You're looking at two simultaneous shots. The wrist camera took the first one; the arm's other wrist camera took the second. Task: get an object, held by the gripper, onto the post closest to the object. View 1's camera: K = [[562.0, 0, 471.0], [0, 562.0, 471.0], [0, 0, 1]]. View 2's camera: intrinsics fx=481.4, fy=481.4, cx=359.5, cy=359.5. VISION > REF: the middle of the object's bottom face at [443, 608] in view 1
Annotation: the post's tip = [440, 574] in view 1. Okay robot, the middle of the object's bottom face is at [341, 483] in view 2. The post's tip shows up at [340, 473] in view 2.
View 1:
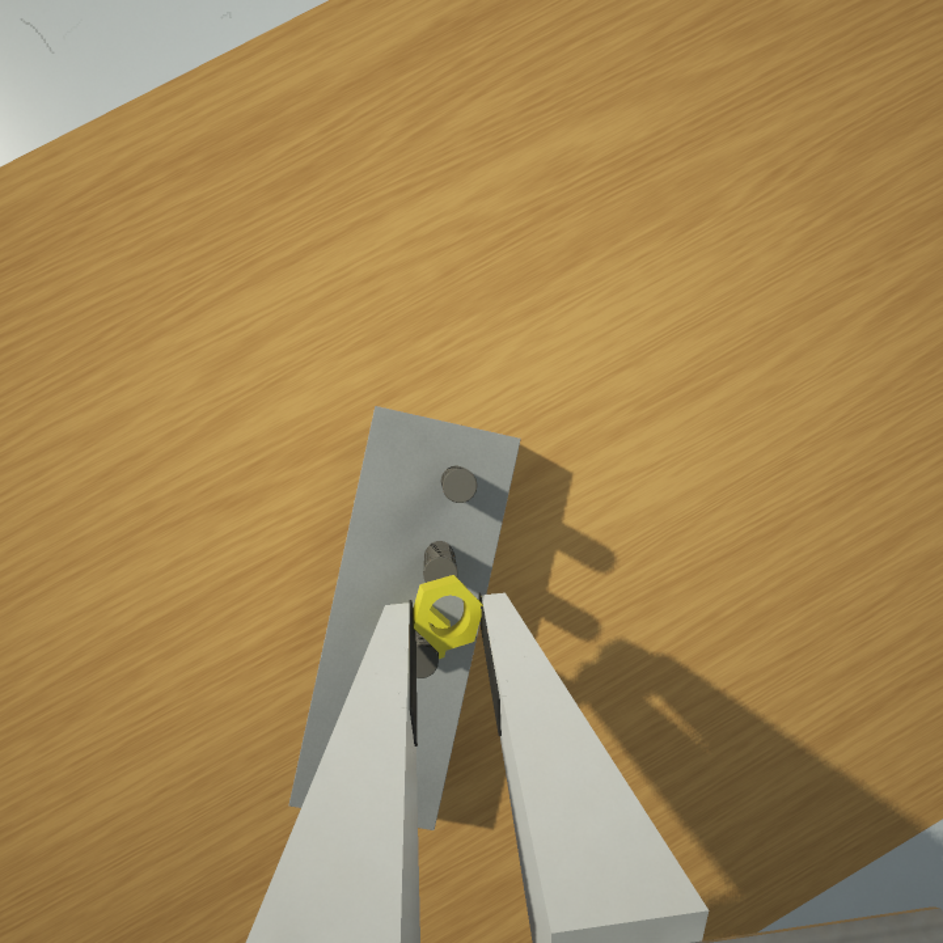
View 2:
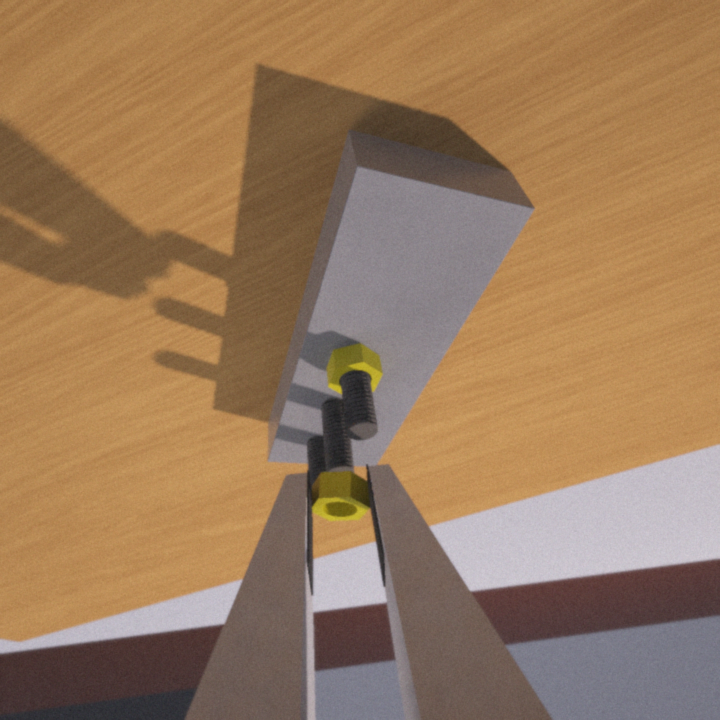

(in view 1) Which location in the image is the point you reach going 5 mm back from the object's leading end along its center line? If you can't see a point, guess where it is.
[447, 613]

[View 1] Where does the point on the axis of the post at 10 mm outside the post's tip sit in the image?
[441, 582]

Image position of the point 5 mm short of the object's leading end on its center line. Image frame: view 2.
[340, 498]

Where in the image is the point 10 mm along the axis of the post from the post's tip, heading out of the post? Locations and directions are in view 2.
[343, 501]

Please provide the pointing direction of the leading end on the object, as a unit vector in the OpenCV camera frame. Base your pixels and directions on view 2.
[0.03, -0.75, 0.66]

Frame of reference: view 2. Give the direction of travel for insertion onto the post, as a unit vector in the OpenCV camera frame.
[-0.11, -0.74, 0.66]

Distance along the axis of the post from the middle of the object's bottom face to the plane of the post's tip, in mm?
7 mm

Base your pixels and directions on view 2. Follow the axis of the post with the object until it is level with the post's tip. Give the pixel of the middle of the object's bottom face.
[339, 462]

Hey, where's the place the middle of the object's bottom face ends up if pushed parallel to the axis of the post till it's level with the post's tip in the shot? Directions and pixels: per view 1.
[443, 600]

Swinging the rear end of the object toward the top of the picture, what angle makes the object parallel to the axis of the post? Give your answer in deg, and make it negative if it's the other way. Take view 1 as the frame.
-1

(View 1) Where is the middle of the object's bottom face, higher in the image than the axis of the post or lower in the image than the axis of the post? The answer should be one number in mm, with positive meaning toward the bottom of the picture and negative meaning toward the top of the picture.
7

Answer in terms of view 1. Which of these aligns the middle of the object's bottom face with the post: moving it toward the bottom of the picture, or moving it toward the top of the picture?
Up
